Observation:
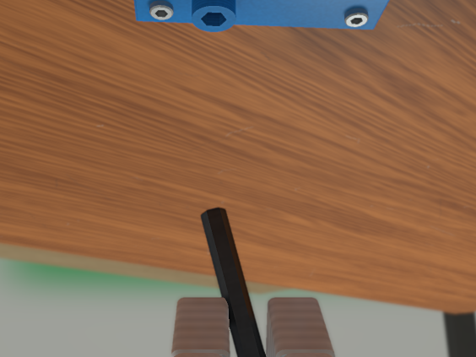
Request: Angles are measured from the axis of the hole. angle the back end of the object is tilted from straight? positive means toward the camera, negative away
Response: -2°

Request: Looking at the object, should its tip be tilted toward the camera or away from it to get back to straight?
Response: away

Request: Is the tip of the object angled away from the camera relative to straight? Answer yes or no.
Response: no

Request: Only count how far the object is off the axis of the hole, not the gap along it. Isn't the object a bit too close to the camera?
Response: No

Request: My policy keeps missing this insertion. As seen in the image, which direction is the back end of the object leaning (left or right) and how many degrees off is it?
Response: Right, 15 degrees
